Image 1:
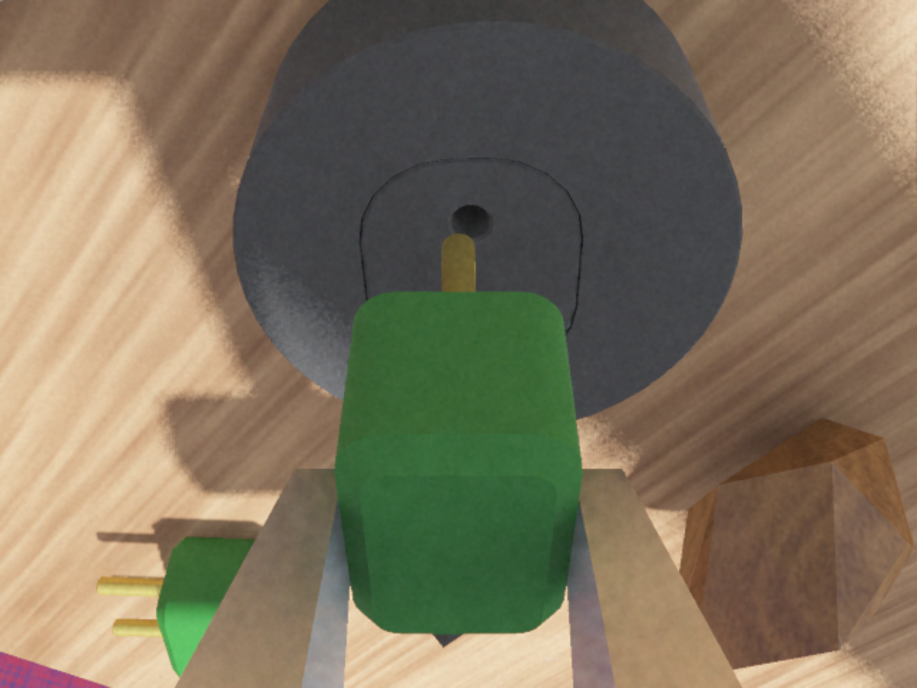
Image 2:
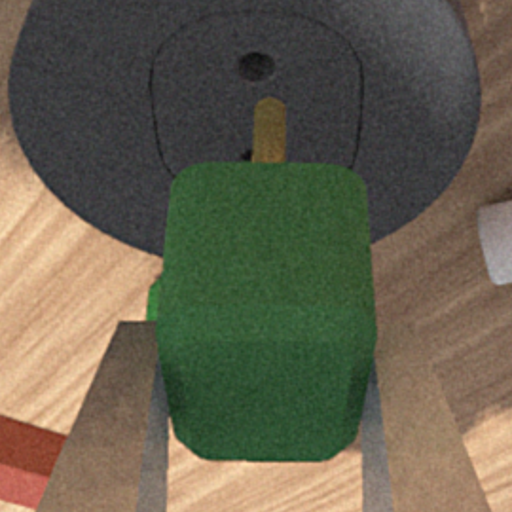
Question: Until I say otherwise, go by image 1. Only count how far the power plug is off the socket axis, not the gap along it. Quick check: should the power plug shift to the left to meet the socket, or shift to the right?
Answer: It should shift to the right.
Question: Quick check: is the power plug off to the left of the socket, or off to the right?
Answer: It's off to the left.
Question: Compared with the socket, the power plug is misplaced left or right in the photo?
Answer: Left
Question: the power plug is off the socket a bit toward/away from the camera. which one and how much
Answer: toward, 1 mm
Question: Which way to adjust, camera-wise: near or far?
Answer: Far.
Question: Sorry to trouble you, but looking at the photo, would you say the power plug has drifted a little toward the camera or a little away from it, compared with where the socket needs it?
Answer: toward
